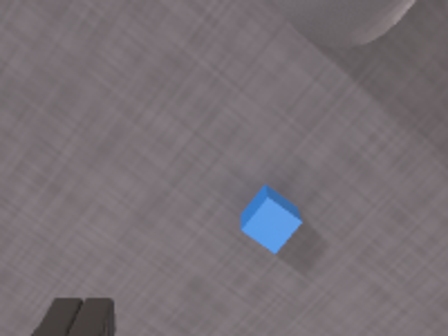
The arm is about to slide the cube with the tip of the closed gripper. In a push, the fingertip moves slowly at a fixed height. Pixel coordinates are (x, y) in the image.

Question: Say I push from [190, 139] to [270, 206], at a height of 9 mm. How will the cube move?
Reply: It slides, and turns clockwise by about 40° (seen from above).
